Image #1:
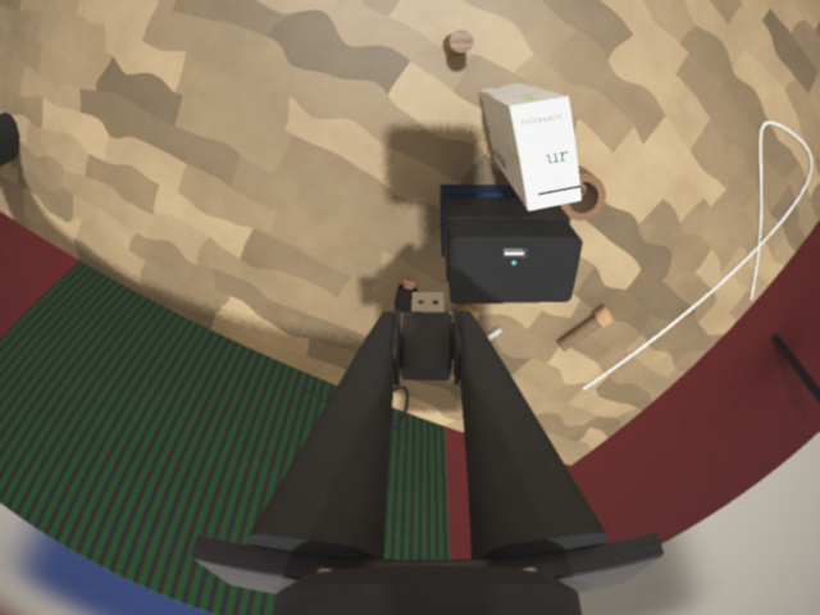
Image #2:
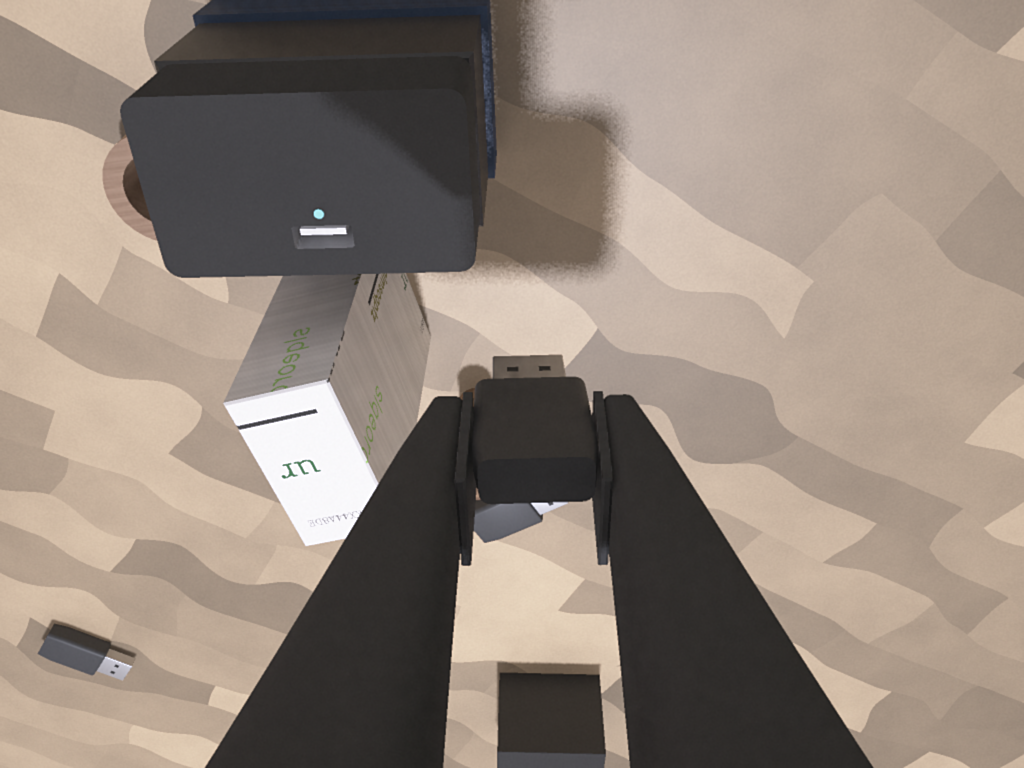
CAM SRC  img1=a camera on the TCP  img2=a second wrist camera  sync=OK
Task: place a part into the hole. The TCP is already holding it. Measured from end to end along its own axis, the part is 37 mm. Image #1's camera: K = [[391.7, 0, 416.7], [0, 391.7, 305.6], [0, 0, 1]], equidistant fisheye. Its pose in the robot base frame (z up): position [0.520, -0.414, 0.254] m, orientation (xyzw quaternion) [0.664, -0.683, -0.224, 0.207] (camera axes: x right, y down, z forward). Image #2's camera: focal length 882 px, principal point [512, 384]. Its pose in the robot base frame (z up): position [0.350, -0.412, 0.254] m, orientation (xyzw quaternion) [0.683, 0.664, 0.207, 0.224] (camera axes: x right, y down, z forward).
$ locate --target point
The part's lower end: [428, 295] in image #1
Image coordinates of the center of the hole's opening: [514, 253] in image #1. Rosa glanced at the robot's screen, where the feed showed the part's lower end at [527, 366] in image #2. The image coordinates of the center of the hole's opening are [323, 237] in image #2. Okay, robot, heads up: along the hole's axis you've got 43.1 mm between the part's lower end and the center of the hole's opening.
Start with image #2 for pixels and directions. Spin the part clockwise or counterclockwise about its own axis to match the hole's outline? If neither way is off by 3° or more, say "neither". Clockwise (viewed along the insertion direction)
neither

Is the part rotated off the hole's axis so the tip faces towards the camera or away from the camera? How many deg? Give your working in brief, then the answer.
If it were straight, the part would be seen about 34° from end-on
It's seen about 25° from end-on
Its back end leans 34 - 25 = 9° towards the camera, so its tip points away from the camera
Answer: Away, 9°

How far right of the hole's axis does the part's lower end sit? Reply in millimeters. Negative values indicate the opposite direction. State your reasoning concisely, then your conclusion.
Tip at [527, 366], hole at [323, 237]
Gap along the axis ≈ 43.1 mm
Pushed straight in, it lands at [527, 251]
Its miss has a component of 203.2 px right
Scale that way ≈ 4.78 px/mm
Offset = 203.2 / 4.78 = 42.5 mm
Answer: 42.5
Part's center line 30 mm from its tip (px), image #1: [426, 358]
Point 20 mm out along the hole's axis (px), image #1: [523, 273]
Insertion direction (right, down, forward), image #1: [0.01, -0.58, 0.81]
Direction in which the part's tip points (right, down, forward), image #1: [0.04, -0.71, 0.71]
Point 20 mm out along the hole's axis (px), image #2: [303, 283]
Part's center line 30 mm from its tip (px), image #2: [534, 455]
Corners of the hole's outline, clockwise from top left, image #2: [291, 226], [351, 225], [354, 247], [295, 248]
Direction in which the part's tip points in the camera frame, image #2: [-0.02, -0.44, 0.90]
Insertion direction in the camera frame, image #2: [0.01, -0.58, 0.81]
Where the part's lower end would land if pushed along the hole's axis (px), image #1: [427, 245]
